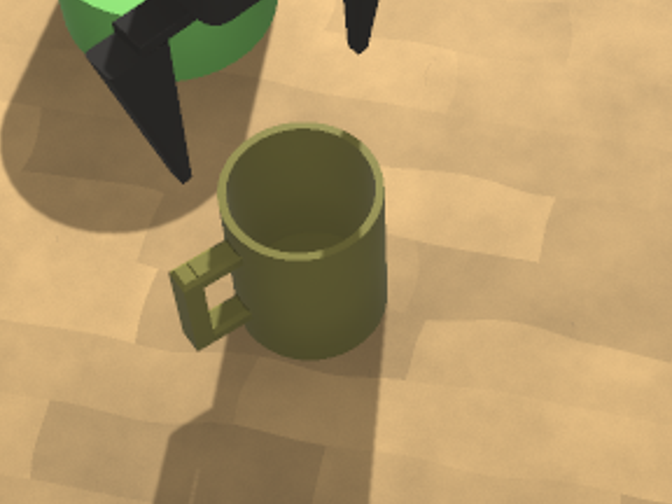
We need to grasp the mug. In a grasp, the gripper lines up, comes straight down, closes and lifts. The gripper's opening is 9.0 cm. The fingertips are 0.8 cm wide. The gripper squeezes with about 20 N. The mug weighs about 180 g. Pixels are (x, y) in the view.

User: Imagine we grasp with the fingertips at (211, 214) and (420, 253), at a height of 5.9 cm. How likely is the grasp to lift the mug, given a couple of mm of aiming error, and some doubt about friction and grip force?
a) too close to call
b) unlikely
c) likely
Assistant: c
